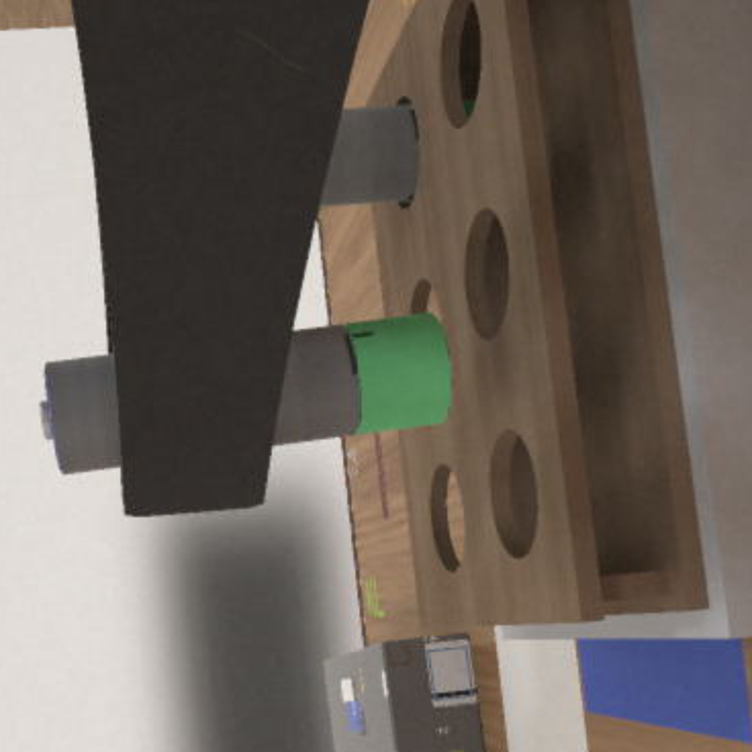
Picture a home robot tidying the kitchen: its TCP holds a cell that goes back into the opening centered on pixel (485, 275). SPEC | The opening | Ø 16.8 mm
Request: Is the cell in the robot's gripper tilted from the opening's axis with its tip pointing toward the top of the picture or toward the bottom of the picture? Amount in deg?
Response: Up, 3°

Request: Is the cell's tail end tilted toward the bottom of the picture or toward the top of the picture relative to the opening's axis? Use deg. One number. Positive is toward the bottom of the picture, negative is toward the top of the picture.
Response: 3
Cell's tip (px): (436, 368)
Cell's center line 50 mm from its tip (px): (52, 419)
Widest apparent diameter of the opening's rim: 132 px
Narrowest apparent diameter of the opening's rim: 45 px
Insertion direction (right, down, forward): [0.99, -0.10, 0.10]
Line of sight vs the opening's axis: 70°
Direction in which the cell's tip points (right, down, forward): [0.99, -0.14, 0.08]
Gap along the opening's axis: 0.0077 m
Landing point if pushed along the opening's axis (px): (493, 363)
